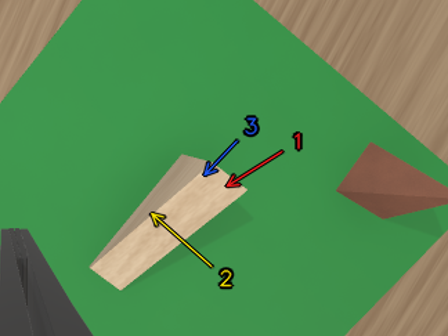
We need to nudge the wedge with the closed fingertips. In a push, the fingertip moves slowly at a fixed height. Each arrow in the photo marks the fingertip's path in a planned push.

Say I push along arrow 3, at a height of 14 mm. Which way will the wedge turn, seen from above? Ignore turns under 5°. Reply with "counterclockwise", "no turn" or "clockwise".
no turn
